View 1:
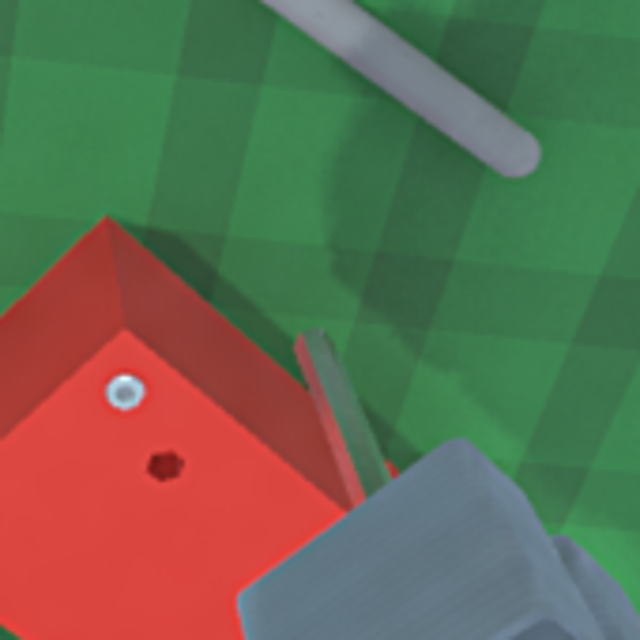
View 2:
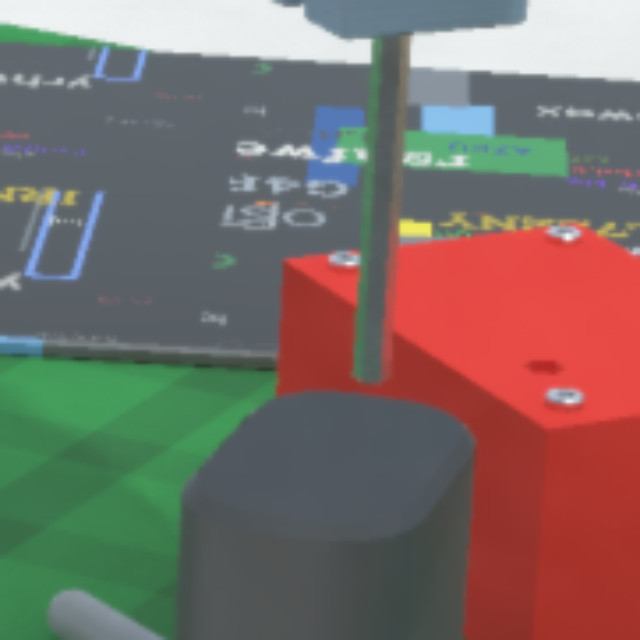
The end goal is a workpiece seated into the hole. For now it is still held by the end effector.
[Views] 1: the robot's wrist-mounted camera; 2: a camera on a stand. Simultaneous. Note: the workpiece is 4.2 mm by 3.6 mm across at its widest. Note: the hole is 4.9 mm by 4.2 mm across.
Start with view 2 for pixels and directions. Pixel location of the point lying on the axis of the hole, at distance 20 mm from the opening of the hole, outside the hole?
[556, 198]
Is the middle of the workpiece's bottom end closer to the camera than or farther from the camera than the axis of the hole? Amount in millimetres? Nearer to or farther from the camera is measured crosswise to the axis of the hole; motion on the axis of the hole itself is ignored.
closer, 13.6 mm
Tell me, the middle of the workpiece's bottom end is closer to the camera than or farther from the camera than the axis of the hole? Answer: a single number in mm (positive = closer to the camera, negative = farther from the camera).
+13.6
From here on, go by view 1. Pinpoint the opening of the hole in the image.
[165, 466]
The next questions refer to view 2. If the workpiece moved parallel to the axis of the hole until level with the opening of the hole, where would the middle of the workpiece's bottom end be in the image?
[370, 398]
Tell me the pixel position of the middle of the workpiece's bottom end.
[371, 379]
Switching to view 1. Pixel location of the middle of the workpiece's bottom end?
[312, 341]
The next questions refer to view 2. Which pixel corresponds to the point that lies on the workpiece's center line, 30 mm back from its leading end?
[387, 116]
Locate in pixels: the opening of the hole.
[544, 367]
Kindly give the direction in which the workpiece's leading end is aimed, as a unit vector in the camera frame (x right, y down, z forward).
[-0.07, 0.97, 0.25]
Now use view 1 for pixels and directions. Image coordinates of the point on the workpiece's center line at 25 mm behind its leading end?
[366, 475]
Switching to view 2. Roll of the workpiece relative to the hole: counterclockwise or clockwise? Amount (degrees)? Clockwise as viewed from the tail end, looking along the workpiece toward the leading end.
Unclear from this view: probably between 17° clockwise and 15° counterclockwise. I'd look again from closer, or from another side.
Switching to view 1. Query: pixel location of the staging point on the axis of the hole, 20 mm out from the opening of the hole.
[185, 575]
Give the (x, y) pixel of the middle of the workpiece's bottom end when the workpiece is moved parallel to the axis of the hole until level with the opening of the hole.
[308, 331]
